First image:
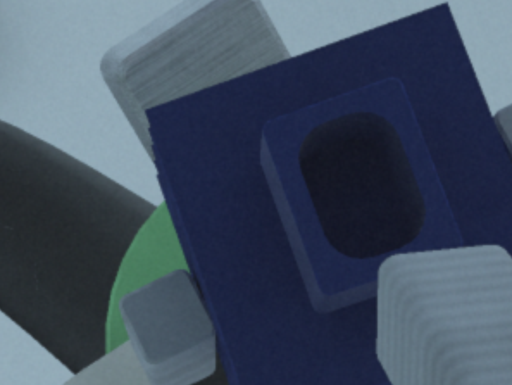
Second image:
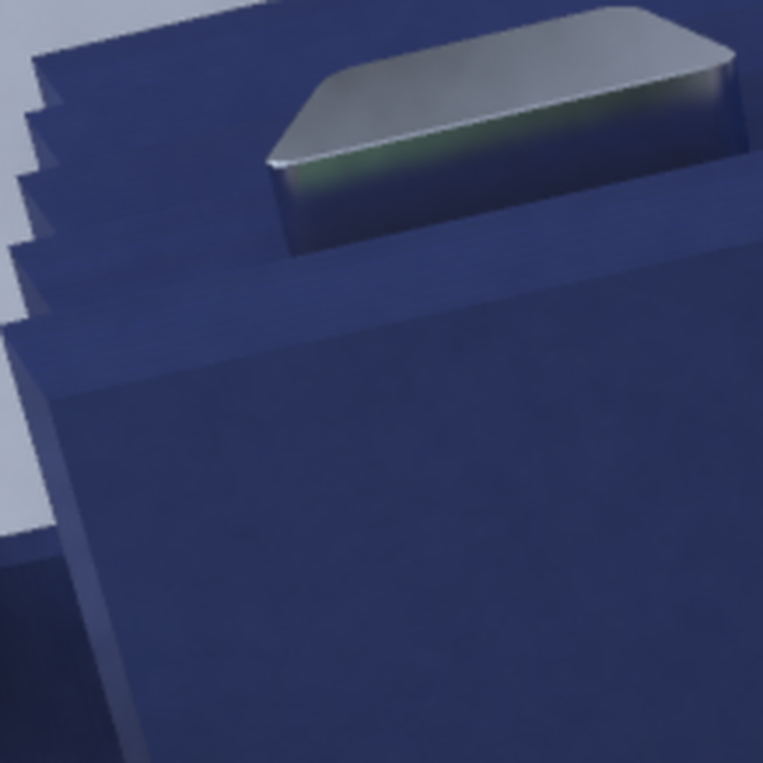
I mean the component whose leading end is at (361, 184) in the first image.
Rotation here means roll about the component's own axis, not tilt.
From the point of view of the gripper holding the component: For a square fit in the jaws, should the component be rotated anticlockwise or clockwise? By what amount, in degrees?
8° clockwise

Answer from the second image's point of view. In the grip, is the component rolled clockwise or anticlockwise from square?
Anticlockwise

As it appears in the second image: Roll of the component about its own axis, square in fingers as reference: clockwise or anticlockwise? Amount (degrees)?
8° anticlockwise
